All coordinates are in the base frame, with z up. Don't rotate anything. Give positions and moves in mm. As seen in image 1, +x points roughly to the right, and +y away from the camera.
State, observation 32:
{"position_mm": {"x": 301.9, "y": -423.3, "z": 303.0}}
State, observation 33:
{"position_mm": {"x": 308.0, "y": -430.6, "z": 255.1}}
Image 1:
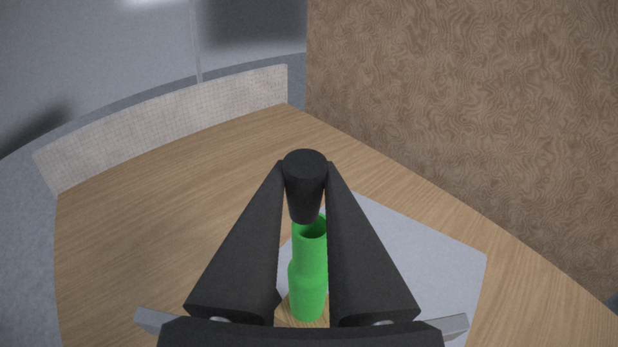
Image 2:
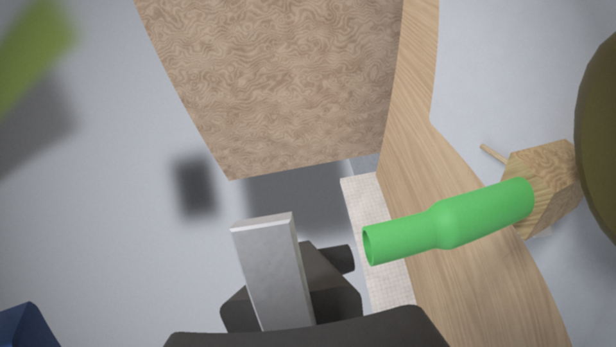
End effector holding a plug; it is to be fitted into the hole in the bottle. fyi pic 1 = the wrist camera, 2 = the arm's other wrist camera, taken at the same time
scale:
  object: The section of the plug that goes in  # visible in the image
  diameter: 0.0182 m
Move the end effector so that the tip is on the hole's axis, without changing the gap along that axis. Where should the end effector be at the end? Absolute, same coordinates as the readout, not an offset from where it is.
{"x": 312.4, "y": -430.7, "z": 255.1}

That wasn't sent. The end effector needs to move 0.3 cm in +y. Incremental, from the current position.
{"x": 0.0, "y": 3.0, "z": 0.0}

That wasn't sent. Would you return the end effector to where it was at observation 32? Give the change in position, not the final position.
{"x": -6.1, "y": 7.3, "z": 47.9}
